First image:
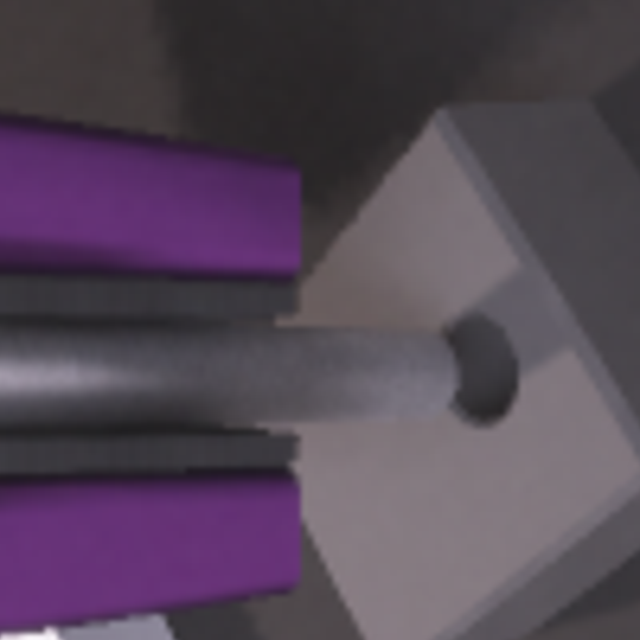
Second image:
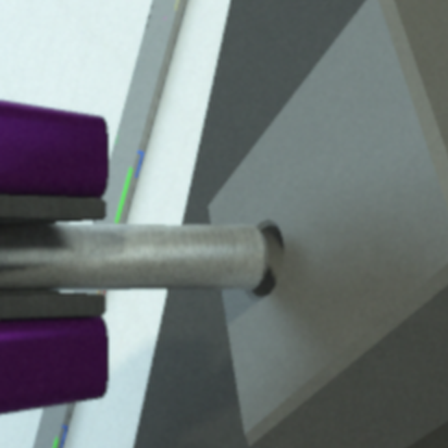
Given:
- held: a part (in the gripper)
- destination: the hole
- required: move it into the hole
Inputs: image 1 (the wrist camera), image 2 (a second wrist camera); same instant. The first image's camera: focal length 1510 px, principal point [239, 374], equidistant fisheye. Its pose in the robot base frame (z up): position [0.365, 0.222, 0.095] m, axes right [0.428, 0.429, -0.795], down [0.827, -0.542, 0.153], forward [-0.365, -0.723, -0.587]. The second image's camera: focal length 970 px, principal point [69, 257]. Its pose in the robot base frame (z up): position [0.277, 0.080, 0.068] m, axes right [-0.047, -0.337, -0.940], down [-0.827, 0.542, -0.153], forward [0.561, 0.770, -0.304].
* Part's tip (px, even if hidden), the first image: [429, 374]
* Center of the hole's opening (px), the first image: [475, 369]
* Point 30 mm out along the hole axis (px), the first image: [125, 445]
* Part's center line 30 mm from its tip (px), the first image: [98, 374]
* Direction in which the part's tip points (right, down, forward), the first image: [0.74, 0.00, 0.67]
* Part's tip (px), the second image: [258, 257]
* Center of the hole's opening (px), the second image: [261, 260]
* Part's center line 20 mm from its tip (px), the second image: [65, 257]
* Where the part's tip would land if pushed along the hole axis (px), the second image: [275, 260]
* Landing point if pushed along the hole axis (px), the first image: [448, 370]

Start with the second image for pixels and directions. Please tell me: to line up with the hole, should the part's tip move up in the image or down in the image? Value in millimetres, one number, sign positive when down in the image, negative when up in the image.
0.3

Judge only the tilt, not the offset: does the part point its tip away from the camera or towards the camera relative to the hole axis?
Towards

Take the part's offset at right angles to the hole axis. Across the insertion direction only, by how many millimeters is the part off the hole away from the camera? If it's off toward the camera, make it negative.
-2.7 mm

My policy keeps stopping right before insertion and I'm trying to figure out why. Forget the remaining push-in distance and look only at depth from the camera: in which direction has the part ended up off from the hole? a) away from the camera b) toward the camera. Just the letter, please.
b

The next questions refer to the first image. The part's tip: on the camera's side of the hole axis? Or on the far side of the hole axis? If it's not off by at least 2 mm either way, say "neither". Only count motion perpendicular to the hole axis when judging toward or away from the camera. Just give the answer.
Far side
